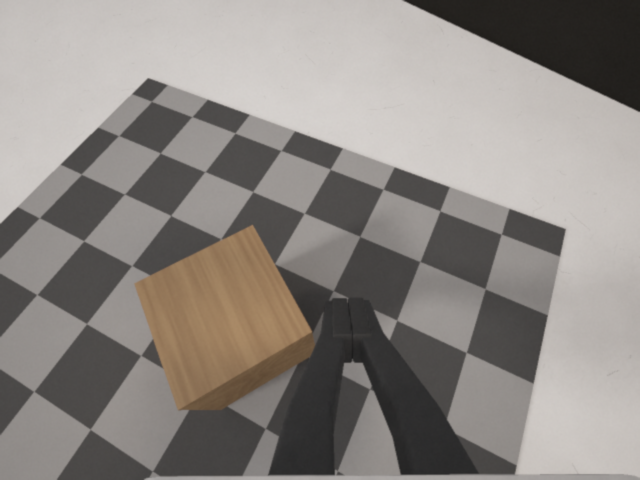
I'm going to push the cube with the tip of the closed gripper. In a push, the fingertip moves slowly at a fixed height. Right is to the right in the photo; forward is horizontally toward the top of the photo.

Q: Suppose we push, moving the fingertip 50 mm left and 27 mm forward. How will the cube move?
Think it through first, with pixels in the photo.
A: The push goes from (347, 309) to (253, 261).
In the photo, it goes mostly left.
The center of mass is at (236, 322). Projected to the push's height, it's at (230, 316).
The push's line passes above the center of mass.
Pushing left, above the center of mass, turns it counterclockwise.
Answer: It slides, and turns counterclockwise by about 25° (seen from above).
